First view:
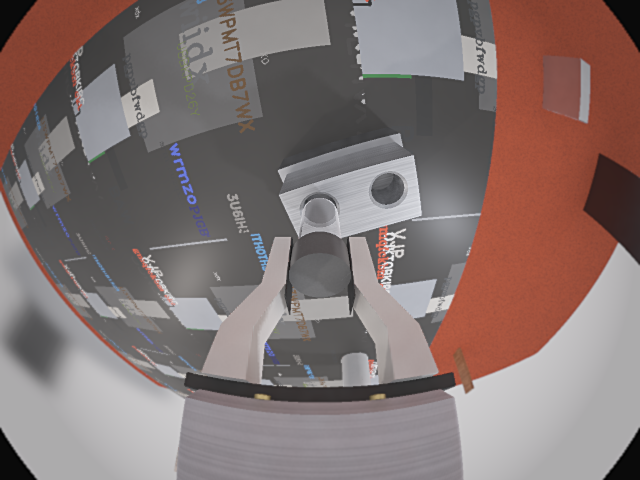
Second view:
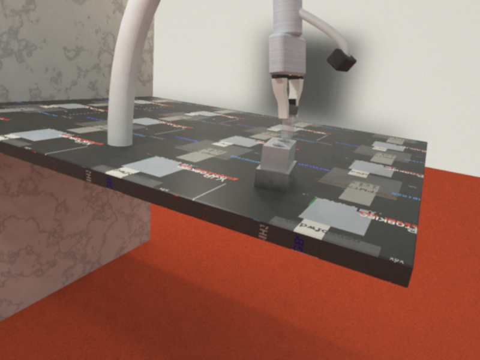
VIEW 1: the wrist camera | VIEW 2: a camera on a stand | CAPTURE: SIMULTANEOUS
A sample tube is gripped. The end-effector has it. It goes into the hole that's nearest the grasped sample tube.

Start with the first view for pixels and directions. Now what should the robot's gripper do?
Move the sample tube 3.1 mm to the far side. Then guide it straight in.
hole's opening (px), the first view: (319, 210)
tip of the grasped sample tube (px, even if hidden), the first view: (319, 207)
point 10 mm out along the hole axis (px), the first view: (319, 218)
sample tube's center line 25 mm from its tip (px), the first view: (319, 228)
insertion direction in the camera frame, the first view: [0.00, -0.58, 0.81]
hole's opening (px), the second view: (284, 140)
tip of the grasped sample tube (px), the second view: (286, 140)
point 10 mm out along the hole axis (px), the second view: (285, 135)
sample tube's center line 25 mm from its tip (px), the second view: (288, 126)
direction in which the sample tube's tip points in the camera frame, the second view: [-0.10, 0.95, 0.31]
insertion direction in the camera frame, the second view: [-0.10, 0.95, 0.31]
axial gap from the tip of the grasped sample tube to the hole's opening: 1.9 mm
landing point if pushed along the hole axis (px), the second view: (286, 141)
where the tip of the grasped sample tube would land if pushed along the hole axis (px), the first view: (319, 206)
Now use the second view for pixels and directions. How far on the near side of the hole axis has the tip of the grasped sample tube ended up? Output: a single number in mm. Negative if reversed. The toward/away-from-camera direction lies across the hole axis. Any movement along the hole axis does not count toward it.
+1.5
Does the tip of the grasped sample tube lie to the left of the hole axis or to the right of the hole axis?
right
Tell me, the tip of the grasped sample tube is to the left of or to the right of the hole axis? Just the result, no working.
right
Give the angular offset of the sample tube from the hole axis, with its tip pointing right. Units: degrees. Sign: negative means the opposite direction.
0
